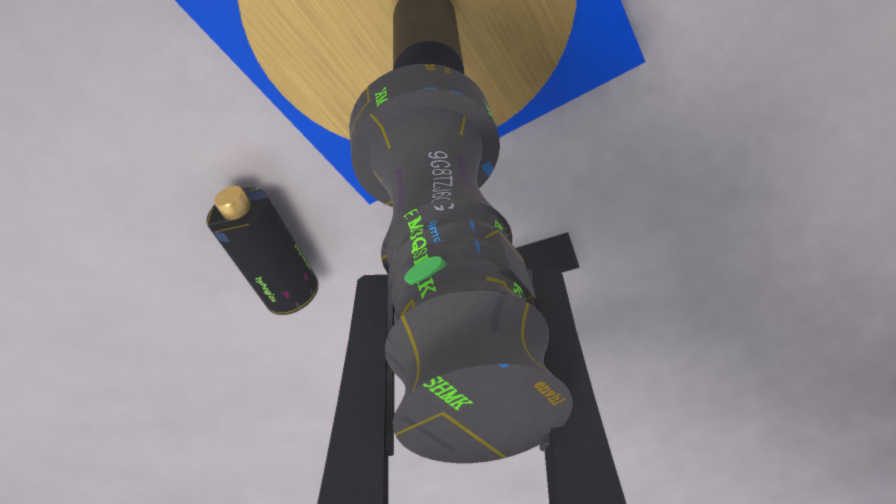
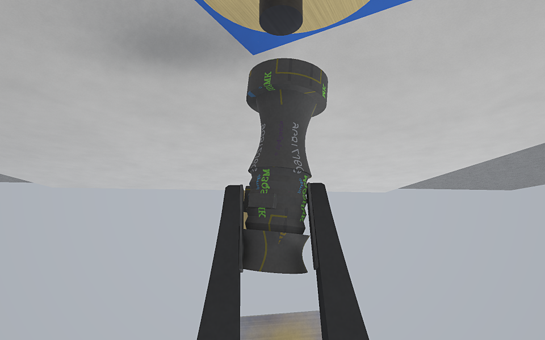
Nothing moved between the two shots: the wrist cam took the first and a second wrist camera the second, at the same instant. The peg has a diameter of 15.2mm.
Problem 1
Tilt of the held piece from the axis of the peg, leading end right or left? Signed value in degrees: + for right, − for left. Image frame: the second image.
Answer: 5

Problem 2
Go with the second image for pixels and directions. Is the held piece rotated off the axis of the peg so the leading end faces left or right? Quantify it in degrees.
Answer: right, 5°

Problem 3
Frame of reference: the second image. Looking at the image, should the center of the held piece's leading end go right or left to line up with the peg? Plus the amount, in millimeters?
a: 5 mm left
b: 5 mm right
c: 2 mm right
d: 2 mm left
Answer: d

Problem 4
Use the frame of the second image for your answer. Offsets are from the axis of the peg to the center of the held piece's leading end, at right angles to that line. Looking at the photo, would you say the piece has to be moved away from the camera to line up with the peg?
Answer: No

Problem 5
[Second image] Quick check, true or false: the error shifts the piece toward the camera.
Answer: False

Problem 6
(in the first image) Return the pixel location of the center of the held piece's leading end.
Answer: (420, 127)

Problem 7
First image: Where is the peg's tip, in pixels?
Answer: (428, 74)

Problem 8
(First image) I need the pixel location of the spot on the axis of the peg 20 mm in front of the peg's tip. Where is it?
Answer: (433, 128)

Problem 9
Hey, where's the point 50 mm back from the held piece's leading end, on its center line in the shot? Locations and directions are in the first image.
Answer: (468, 343)

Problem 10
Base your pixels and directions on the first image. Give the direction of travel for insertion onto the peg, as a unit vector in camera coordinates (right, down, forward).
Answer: [-0.07, -0.72, 0.69]

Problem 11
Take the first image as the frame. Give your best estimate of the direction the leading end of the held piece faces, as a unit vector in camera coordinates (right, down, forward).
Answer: [-0.16, -0.71, 0.69]

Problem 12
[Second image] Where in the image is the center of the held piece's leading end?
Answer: (288, 80)

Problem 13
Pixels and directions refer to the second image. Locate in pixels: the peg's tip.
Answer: (281, 21)

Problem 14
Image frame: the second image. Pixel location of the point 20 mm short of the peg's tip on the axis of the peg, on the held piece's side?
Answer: (281, 73)

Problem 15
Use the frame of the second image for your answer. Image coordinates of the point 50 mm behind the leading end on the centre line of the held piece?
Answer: (274, 230)

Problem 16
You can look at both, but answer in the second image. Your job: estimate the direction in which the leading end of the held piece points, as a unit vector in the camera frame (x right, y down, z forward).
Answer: [0.09, -0.98, 0.20]

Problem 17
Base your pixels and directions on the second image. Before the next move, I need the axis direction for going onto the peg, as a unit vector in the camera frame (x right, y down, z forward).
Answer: [0.00, -0.98, 0.20]

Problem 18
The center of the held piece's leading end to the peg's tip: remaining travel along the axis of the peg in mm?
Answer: 22 mm

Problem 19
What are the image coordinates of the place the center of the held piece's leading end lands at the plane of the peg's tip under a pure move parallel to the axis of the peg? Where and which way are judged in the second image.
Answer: (287, 24)

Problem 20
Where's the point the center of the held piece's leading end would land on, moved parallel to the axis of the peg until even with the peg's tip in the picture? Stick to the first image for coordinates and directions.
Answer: (417, 68)
